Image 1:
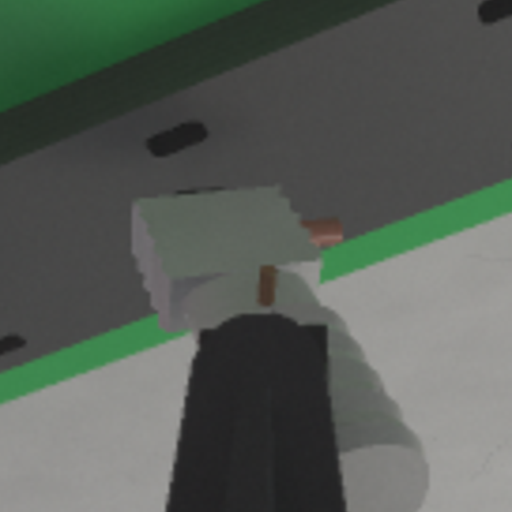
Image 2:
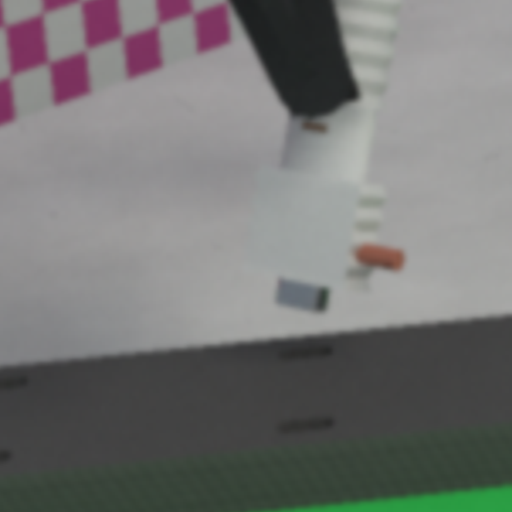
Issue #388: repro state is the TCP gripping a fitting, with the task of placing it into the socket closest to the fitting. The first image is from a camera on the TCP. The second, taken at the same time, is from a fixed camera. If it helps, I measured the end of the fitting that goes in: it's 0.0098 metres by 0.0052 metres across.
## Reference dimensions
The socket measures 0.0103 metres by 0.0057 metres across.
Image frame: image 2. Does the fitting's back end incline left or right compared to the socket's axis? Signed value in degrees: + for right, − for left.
15

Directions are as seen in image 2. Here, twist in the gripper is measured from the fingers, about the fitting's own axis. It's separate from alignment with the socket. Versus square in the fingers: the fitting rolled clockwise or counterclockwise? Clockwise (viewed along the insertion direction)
clockwise

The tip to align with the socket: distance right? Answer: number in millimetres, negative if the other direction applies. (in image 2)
0.0

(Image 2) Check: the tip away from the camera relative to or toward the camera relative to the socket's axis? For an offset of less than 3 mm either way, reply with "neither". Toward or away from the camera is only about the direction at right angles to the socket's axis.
toward

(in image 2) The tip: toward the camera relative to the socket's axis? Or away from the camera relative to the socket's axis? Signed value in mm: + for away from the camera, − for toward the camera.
-4.4

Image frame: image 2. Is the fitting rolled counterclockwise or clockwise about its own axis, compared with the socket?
clockwise

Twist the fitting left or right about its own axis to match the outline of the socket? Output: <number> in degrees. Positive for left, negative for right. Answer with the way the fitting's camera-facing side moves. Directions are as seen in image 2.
-32

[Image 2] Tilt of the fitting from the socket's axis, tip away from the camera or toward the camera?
toward
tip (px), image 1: (197, 202)
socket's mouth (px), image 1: (176, 139)
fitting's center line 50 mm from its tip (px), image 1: (313, 426)
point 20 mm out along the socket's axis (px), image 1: (194, 237)
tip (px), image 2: (300, 308)
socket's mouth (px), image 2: (304, 352)
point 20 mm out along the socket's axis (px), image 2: (294, 252)
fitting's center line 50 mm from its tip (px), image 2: (344, 43)
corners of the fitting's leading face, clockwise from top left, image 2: (272, 303), (286, 303), (328, 312), (314, 312)
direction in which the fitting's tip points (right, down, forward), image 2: [-0.16, 0.99, -0.03]
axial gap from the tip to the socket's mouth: 10.4 mm
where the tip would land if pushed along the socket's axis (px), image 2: (305, 360)
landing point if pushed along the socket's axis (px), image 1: (188, 153)

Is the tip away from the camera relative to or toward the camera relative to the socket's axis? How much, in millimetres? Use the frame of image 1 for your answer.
away, 4.1 mm

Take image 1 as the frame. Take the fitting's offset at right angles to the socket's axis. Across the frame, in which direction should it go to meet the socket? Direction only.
left

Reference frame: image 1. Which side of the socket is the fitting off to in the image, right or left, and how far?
Right, 1.5 mm
